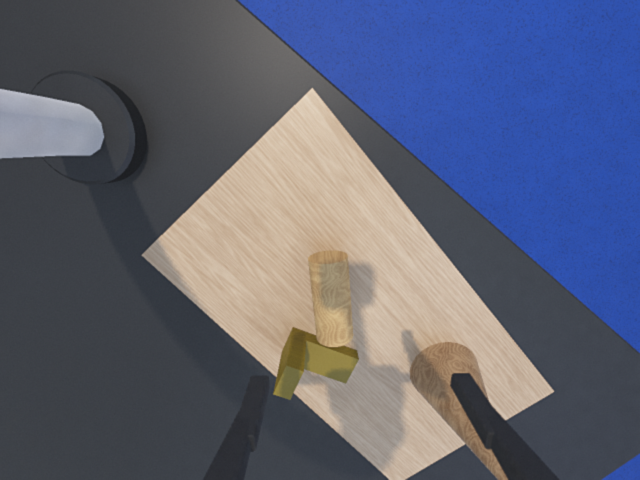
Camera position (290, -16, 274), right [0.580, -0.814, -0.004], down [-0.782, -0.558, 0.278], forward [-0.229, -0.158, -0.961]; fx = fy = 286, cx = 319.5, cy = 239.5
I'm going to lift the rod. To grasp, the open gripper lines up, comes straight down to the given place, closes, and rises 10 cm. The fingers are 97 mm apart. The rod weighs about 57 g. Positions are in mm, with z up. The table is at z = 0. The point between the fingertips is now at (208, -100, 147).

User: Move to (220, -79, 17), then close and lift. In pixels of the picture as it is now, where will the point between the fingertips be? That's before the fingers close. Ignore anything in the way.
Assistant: (331, 259)

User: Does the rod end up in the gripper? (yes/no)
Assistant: yes

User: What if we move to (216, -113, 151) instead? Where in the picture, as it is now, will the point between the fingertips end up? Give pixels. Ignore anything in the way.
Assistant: (387, 387)

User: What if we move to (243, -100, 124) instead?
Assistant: (391, 311)

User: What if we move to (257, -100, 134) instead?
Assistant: (411, 302)

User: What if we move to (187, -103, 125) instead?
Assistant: (337, 380)

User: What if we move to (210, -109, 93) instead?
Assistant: (360, 329)

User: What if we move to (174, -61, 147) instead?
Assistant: (263, 388)

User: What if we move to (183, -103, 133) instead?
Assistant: (334, 394)

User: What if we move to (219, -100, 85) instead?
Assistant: (357, 308)
